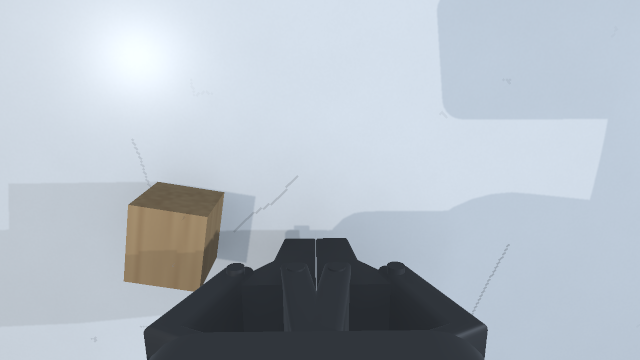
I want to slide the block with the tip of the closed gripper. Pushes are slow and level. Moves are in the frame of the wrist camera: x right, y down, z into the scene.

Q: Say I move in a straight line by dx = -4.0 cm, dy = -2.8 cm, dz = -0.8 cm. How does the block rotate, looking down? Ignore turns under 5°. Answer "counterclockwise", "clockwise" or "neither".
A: counterclockwise
